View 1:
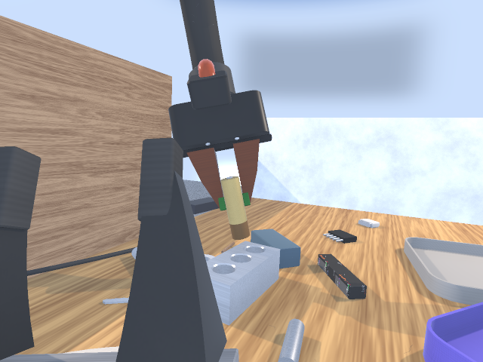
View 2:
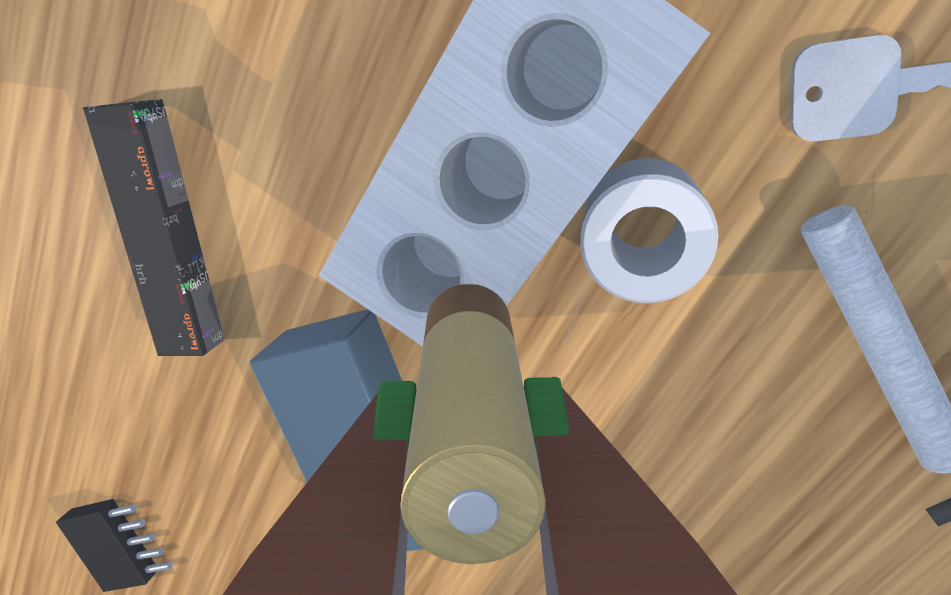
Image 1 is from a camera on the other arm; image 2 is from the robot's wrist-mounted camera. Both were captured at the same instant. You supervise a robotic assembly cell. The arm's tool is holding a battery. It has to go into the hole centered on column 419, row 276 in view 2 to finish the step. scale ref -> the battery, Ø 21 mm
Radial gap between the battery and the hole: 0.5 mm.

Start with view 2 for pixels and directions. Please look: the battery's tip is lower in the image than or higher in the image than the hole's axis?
Lower

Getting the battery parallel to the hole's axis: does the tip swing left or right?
Right

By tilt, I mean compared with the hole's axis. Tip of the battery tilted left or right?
Left

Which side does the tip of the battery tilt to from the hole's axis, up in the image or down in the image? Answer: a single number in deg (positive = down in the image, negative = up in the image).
+1.5

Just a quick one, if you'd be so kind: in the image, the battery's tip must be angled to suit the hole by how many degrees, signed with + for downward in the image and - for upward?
-1.5°

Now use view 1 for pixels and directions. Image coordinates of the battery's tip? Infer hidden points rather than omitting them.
(241, 236)

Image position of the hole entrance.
(255, 249)

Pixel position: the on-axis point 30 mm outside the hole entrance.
(256, 223)

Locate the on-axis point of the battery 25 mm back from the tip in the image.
(237, 216)

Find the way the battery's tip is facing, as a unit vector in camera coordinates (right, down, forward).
[0.18, 0.97, 0.16]

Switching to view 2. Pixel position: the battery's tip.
(468, 323)

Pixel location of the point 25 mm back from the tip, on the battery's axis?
(469, 368)

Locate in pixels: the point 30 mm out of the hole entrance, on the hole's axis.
(381, 320)

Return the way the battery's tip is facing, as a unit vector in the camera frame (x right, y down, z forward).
[-0.02, -0.34, 0.94]

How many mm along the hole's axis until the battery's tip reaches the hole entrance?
12 mm

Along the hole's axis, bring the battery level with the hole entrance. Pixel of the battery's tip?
(478, 304)

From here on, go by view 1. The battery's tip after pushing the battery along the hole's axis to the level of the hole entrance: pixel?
(240, 246)
